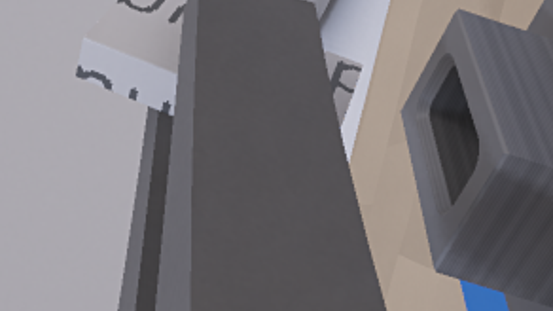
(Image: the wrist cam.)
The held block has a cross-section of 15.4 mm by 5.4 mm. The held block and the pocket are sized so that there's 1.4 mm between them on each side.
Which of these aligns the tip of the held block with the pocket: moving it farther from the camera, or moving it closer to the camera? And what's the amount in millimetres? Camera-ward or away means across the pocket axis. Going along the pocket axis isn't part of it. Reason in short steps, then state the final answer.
Leading end at (344,118), pocket at (445,129)
Gap along the axis ≈ 13.8 mm
Pushed straight in, it lands at (460,155)
Its miss has a component of 21.7 px closer to the camera
Scale that way ≈ 3.66 px/mm
Offset = 21.7 / 3.66 = 5.9 mm
Answer: Farther, 5.9 mm

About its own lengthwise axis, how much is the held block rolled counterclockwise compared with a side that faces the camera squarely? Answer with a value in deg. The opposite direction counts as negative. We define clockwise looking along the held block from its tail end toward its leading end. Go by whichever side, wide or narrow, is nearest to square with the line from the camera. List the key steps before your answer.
Across its leading end, its midline runs from (337,137) to (351,98)
Square to the camera, that would run from (335,141) to (352,94)
So it's rolled about 34° clockwise
Answer: -34

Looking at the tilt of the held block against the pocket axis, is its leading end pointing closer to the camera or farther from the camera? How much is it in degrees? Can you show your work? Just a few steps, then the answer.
If it were straight, the held block would be seen about 73° from end-on
It's seen about 90° from end-on
Its tail end leans 90 - 73 = 17° farther from the camera, so its leading end points closer to the camera
Answer: Closer, 17°

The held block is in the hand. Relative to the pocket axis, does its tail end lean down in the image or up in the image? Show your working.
Leading end at (344,118)
20 mm back along its center line: (175,51)
If it were straight, that would be at (169,62)
The difference has a component of 12.0 px up in the image
At about 9.23 px/mm, that's 12.0 / 9.23 = 1.3 mm
Its tail end leans asin(1.3 / 20) = 4° that way, so its leading end points down in the image
Answer: Up

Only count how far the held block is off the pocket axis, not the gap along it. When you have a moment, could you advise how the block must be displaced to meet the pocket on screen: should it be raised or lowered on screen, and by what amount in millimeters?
Raised, 2.2 mm

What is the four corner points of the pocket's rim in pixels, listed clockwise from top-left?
(446,57), (476,156), (443,210), (418,107)

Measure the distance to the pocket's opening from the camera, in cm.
12.1 cm

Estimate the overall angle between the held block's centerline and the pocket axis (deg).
18°
